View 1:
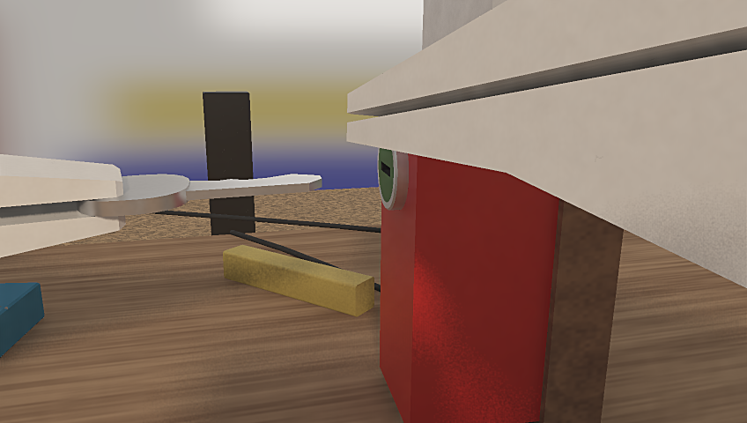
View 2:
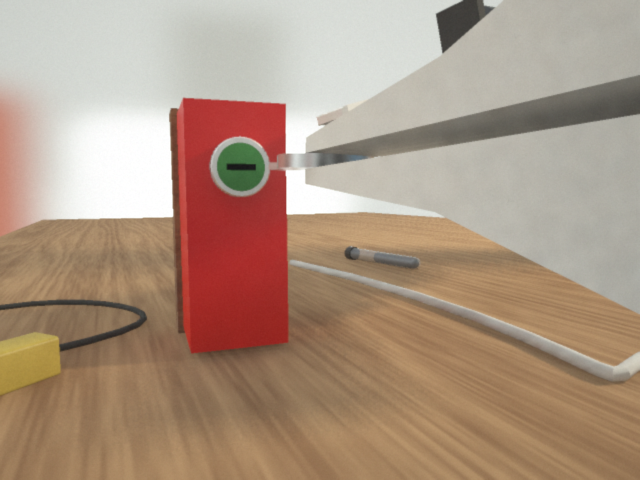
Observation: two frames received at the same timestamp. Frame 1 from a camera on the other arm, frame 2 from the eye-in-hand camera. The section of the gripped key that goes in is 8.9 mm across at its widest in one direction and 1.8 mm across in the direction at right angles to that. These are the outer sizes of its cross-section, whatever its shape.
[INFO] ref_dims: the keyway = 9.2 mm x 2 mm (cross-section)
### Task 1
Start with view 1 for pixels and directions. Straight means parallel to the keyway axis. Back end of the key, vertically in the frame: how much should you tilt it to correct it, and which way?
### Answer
1.9°, up
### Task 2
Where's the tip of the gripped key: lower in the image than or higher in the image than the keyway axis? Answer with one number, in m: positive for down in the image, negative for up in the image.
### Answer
+0.002
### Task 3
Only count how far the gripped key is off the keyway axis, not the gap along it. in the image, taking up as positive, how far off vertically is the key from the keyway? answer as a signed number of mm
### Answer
-2 mm
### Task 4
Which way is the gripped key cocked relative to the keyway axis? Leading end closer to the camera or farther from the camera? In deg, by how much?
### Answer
1.4° farther
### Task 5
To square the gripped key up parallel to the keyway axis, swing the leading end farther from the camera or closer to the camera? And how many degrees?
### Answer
1.4° closer
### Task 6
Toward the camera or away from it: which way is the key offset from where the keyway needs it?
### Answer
Toward
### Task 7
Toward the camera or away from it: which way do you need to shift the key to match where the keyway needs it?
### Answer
Away
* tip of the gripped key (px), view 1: (320, 181)
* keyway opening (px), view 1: (385, 168)
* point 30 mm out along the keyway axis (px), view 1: (248, 172)
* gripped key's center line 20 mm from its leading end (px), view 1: (221, 187)
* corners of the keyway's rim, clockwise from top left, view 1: (381, 161), (390, 167), (390, 177), (381, 169)
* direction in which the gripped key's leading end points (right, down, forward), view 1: [0.98, -0.08, 0.21]
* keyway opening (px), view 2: (241, 167)
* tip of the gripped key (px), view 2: (278, 167)
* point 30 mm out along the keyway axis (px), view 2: (263, 160)
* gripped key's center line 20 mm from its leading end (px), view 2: (301, 165)
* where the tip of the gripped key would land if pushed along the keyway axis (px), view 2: (265, 169)
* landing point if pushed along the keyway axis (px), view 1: (393, 178)
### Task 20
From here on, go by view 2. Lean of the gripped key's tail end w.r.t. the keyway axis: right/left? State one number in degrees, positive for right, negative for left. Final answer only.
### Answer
+1.8
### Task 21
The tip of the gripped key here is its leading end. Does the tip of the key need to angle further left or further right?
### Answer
Further right
